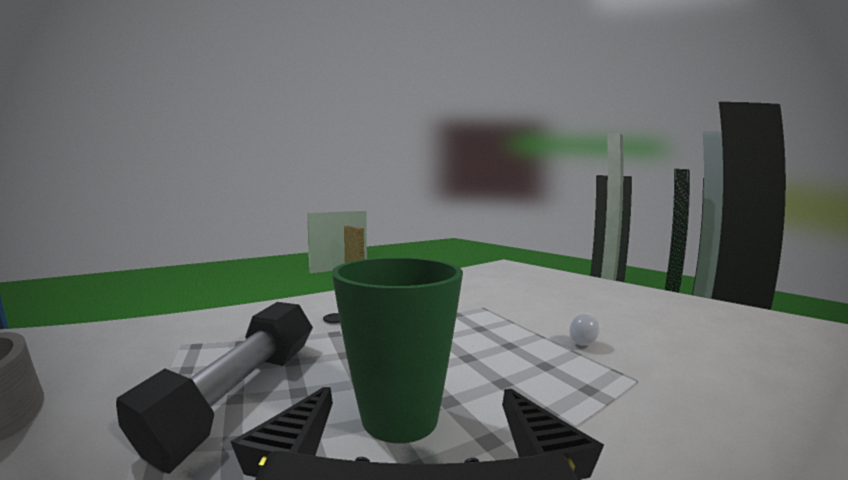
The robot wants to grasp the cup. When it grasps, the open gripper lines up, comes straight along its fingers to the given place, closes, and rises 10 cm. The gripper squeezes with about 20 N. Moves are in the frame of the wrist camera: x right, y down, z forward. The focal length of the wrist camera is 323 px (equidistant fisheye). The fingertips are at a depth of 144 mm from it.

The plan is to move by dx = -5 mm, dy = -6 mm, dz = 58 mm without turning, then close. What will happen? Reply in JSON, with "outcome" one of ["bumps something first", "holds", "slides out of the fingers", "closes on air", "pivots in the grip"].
{"outcome": "holds"}

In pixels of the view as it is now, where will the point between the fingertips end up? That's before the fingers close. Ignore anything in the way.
[411, 350]

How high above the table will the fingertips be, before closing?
49 mm

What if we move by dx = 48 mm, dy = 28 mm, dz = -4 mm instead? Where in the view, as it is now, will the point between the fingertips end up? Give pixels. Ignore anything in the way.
[510, 444]

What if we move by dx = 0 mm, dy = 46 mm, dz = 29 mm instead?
[418, 440]

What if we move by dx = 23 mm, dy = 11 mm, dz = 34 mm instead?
[456, 388]
